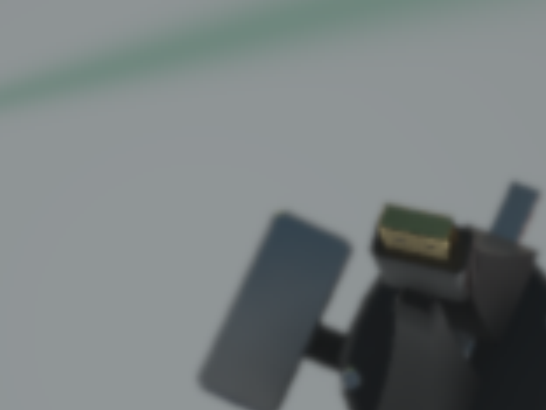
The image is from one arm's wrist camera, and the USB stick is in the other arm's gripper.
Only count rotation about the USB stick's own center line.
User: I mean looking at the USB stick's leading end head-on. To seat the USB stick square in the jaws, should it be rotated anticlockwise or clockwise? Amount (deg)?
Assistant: 9° clockwise
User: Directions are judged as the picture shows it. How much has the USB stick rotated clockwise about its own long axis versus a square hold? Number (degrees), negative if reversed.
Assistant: -9
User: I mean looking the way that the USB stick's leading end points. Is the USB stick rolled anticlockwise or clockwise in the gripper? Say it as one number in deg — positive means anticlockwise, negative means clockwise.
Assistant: -9
